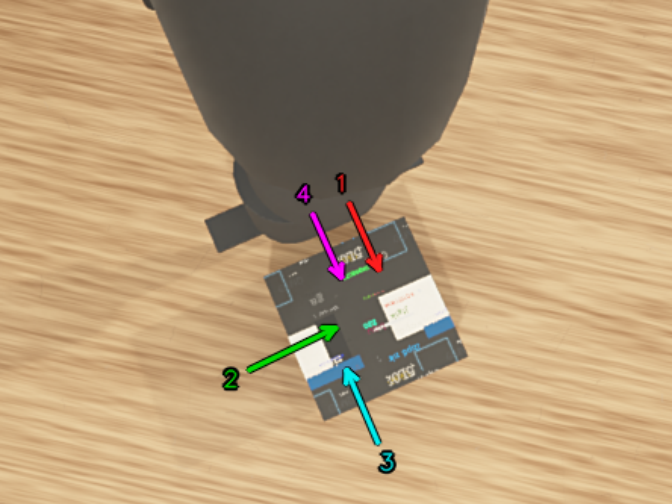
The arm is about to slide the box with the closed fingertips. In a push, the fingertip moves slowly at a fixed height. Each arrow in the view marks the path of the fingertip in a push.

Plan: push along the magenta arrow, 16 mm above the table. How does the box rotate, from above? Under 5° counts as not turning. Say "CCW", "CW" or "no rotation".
no rotation
